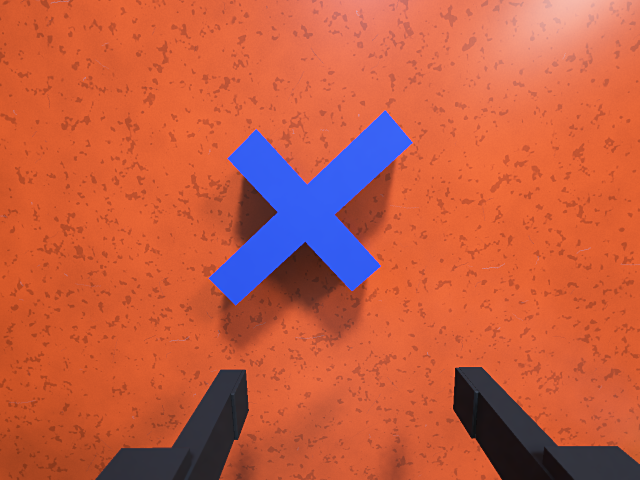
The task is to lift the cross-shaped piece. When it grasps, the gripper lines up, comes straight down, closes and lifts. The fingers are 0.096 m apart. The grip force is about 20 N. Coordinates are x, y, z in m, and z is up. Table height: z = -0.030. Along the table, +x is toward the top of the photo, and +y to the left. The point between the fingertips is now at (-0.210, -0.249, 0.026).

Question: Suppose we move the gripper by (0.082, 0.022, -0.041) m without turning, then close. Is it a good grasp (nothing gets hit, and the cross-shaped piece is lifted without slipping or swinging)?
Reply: Yes.

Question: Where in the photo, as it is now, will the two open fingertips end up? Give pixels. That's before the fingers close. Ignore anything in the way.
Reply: (225, 213) and (389, 209)

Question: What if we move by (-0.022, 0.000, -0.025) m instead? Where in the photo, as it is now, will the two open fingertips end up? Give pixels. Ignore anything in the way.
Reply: (262, 393) and (428, 392)
